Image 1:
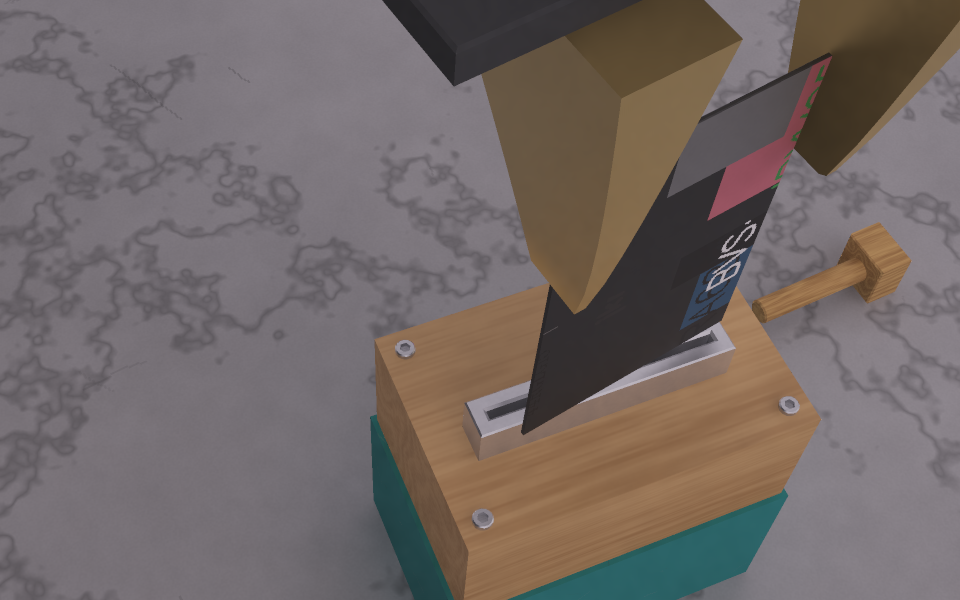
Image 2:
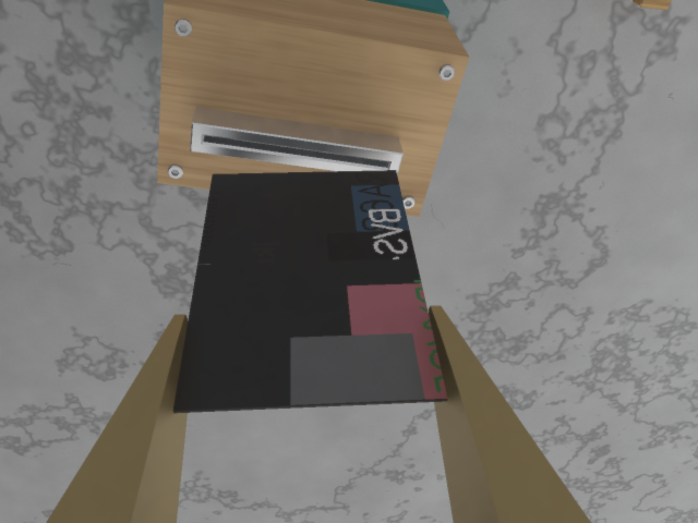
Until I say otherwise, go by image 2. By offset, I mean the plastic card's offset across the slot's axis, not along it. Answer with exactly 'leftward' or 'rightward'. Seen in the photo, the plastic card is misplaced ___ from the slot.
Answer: rightward
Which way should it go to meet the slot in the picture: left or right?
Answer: Left
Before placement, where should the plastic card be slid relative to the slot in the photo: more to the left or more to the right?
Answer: It should be slid more to the left.
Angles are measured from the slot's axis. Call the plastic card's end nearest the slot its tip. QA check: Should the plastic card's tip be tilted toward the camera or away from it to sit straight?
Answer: The tip should be tilted 2° away from the camera.
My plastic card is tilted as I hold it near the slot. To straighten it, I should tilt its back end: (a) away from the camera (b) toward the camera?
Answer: b
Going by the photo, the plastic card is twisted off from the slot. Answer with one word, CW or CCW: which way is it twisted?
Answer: CCW
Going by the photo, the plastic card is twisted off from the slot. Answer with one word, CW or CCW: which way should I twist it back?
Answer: CW
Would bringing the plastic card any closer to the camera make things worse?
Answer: No
